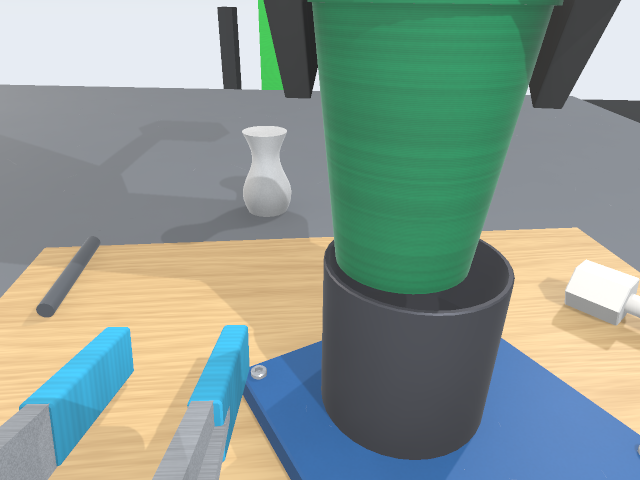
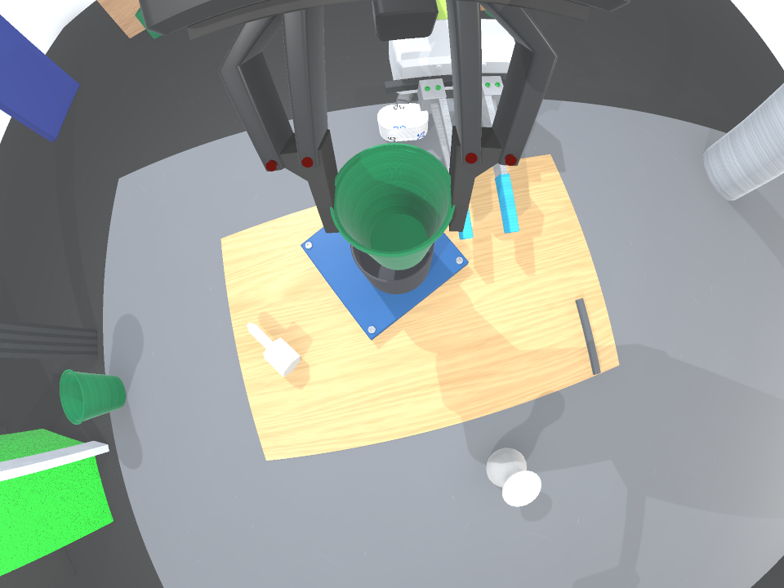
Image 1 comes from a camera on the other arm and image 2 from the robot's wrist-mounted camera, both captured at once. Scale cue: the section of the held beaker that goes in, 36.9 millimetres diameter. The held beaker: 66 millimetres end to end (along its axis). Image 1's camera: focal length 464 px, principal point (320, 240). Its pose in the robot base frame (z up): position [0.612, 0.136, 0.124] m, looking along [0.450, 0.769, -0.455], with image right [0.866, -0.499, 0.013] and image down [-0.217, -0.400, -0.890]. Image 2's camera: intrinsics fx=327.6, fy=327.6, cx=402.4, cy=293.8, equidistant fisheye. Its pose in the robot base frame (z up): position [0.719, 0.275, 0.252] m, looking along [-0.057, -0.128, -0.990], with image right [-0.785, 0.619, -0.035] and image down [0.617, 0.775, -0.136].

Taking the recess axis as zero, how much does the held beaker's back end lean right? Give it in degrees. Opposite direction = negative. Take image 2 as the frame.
0
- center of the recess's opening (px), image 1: (416, 259)
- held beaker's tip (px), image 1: (401, 257)
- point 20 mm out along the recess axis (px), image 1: (424, 192)
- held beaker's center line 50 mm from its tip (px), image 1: (421, 69)
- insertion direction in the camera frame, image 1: [-0.01, 0.89, 0.46]
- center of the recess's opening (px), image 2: (392, 241)
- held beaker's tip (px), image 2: (398, 240)
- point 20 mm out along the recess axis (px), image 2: (389, 230)
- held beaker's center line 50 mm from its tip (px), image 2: (394, 209)
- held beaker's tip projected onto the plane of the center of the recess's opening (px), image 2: (398, 240)
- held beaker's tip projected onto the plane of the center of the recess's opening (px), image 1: (401, 258)
